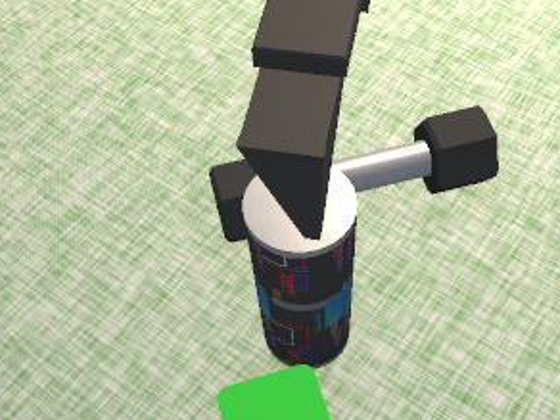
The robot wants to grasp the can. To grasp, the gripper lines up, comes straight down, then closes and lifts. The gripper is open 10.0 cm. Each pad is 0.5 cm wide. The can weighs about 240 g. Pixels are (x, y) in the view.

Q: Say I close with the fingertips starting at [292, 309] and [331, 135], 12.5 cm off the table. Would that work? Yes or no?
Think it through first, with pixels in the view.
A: Way in: clear.
The fingers overlap it by 0.9 cm from their tips.
Width at the pads: 5.1 cm
Once gripped, the pads press on it about 10° from head-on.
Weight: about 240 g
Center of mass: [303, 276], 0.6 cm horizontally from the middle of where it's gripped
The pads can hold that.
Answer: Yes
